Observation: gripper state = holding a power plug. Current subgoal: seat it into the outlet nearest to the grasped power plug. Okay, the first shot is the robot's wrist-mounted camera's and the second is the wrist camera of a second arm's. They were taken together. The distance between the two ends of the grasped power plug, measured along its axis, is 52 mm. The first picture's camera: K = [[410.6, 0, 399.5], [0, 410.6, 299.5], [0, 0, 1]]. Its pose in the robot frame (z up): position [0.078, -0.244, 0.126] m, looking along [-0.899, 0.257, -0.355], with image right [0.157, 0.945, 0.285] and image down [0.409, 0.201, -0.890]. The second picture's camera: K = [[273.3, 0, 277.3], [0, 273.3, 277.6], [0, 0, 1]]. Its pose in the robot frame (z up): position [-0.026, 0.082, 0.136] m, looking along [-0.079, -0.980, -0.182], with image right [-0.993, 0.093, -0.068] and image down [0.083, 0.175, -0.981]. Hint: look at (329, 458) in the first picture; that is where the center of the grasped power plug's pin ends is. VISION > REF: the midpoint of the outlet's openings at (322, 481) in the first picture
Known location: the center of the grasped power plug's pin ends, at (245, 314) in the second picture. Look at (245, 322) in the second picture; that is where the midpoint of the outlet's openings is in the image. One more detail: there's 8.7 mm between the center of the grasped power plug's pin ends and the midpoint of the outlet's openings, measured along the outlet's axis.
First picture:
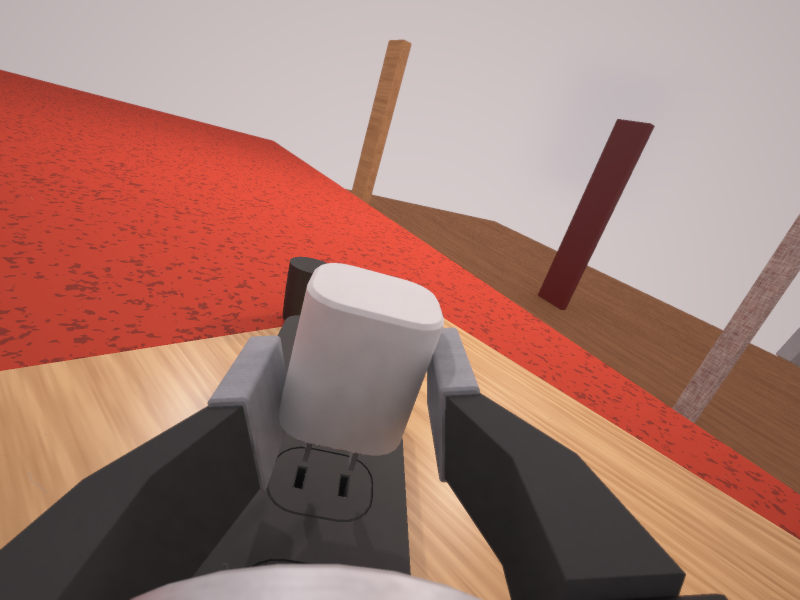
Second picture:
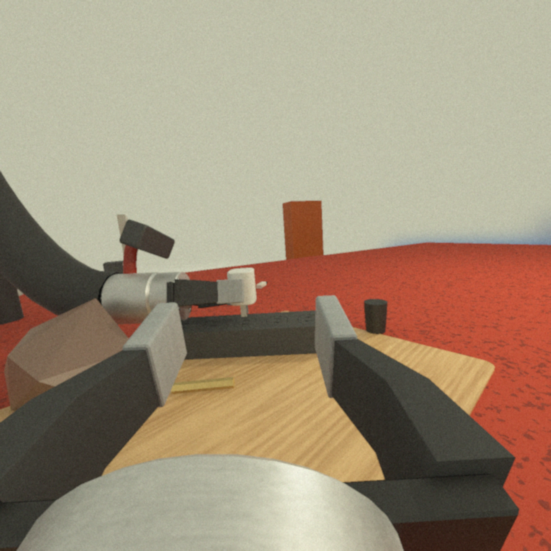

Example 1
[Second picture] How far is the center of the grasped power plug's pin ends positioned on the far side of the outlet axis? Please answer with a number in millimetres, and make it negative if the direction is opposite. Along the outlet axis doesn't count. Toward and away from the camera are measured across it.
0.0
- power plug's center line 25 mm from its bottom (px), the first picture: (350, 385)
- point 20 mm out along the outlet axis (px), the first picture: (338, 427)
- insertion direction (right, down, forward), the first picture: [-0.29, 0.89, 0.36]
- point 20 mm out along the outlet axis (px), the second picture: (244, 305)
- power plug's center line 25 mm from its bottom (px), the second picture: (243, 293)
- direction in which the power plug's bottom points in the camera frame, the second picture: [0.07, 0.98, 0.18]
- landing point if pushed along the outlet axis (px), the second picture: (245, 322)
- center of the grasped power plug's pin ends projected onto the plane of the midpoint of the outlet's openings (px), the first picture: (322, 481)
